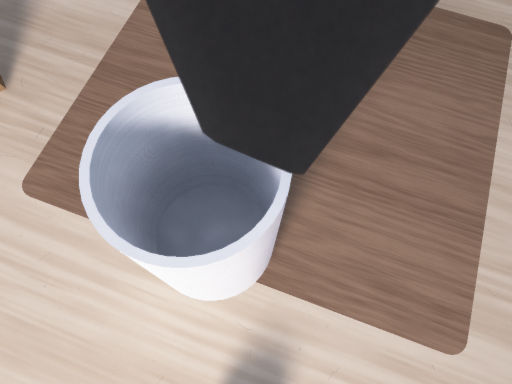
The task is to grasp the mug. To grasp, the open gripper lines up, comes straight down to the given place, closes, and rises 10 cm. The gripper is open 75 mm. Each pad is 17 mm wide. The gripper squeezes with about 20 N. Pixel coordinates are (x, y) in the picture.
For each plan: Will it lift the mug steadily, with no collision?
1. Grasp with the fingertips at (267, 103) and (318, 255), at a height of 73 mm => Yes
